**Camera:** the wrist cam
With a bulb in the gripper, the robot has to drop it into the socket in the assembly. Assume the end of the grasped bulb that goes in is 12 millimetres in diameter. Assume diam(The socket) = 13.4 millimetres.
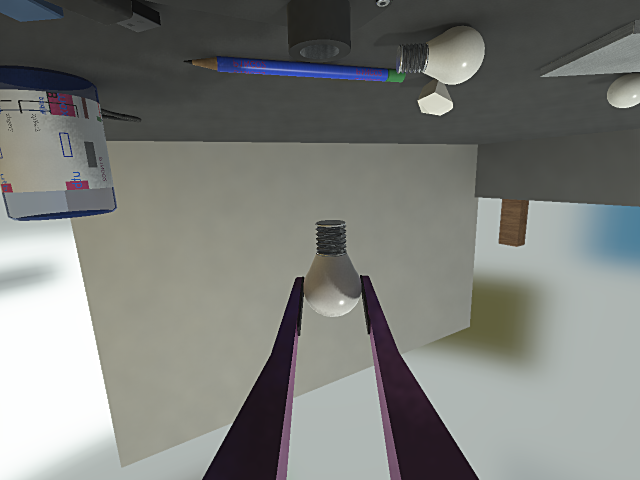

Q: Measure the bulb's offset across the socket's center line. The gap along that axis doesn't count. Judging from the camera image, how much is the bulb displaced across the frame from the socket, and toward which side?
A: 2 mm toward the right
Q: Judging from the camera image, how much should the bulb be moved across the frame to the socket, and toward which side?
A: 2 mm toward the left
